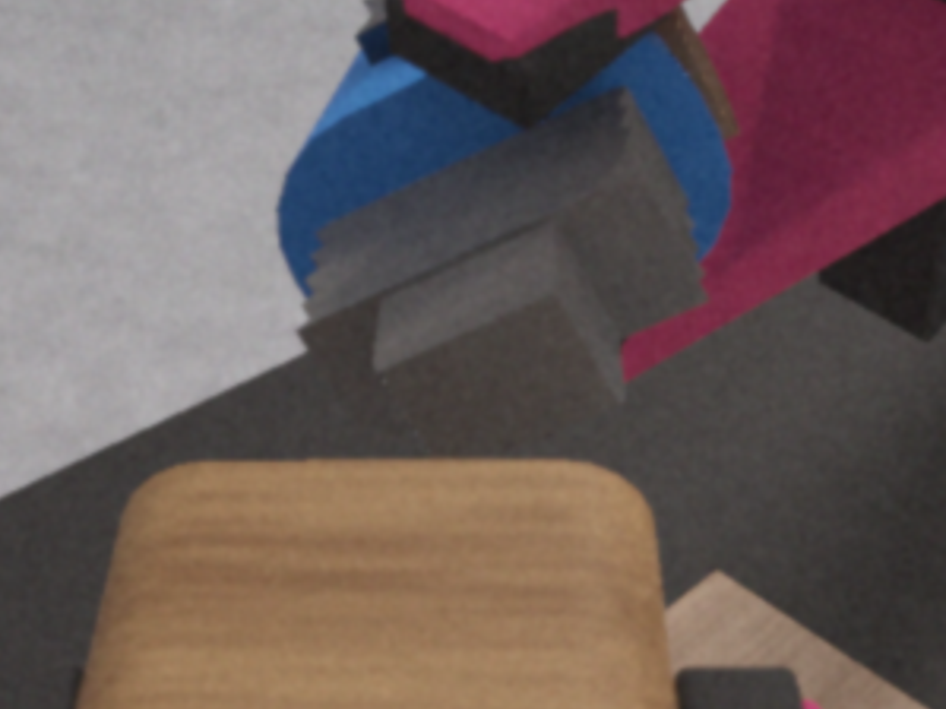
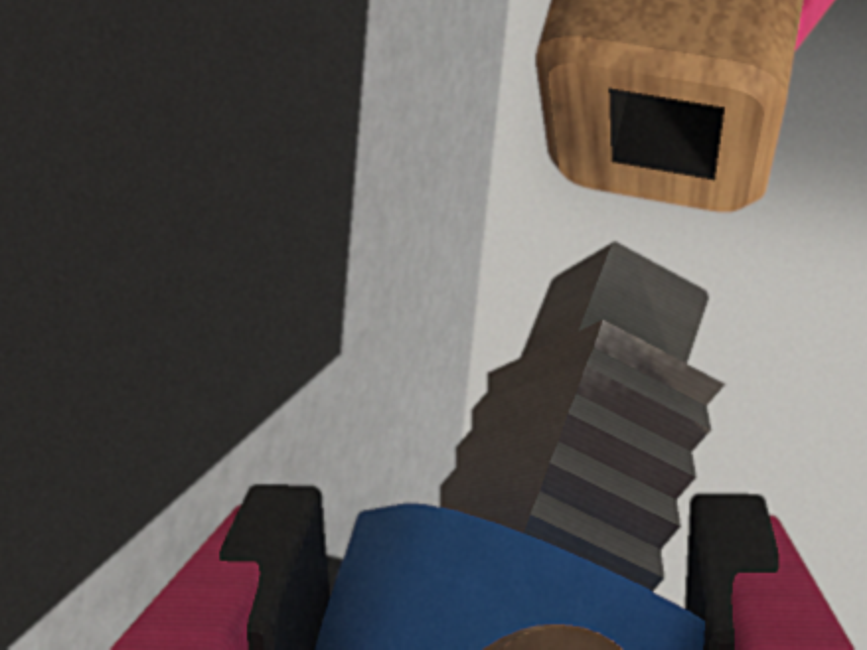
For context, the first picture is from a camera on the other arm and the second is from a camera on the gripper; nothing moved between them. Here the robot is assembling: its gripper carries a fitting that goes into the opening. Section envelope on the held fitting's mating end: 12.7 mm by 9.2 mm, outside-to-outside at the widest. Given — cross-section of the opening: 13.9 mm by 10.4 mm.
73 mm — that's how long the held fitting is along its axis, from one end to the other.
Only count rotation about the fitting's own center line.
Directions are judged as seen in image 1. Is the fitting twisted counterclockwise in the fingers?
yes
